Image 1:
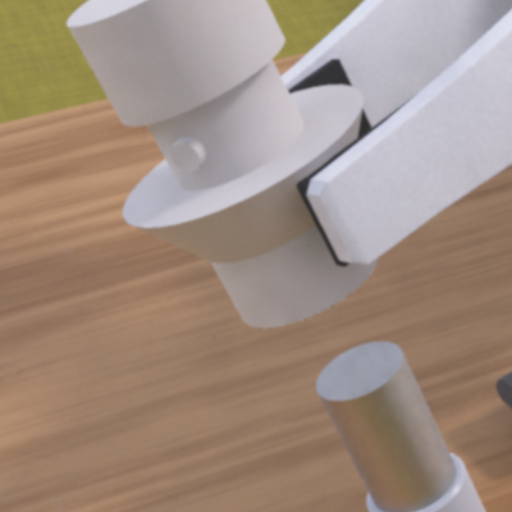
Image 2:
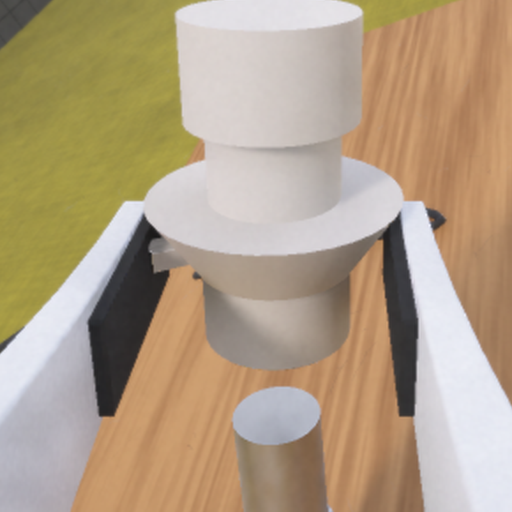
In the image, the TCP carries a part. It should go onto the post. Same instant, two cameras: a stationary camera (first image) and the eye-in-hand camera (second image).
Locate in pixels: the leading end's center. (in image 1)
(310,284)

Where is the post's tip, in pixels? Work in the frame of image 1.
(359,370)

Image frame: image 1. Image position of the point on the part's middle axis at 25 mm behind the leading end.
(241,152)

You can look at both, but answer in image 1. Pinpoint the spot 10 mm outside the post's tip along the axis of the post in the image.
(336,322)

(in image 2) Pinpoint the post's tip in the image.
(276,414)

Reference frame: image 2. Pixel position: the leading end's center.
(278,327)

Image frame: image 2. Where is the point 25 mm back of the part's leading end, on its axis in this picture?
(274,194)

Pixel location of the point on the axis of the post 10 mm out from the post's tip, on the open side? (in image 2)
(271,367)

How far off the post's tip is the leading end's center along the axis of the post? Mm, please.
17.7 mm

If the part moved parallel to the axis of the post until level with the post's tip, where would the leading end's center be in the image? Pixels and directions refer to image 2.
(286,412)

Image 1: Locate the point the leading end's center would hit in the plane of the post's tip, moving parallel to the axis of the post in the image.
(351,369)

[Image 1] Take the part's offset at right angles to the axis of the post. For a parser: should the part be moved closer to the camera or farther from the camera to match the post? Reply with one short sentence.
It should be moved closer to the camera.

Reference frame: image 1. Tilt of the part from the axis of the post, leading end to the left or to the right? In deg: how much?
1° right

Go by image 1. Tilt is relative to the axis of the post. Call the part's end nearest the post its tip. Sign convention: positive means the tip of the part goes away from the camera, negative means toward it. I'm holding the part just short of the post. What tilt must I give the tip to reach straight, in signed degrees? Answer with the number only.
3

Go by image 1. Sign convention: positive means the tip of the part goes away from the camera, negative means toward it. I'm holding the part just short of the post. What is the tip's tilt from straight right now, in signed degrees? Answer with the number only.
-3

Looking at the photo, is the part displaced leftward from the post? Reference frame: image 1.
Yes

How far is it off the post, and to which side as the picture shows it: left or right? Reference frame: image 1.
1.0 mm to the left

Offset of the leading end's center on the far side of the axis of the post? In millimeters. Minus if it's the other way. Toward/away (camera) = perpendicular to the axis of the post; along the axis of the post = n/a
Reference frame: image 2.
0.1
